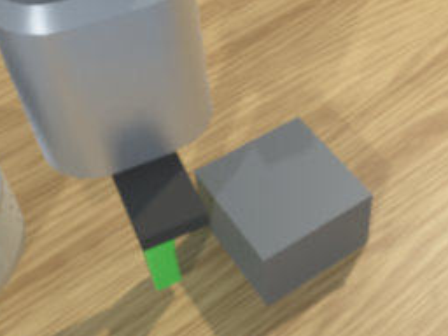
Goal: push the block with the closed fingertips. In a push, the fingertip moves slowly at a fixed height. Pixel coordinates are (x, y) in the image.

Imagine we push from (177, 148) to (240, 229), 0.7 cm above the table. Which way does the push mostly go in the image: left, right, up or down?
down

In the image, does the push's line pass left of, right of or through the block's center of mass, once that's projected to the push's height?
Left of it

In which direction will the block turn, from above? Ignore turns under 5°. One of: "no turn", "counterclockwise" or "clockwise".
counterclockwise
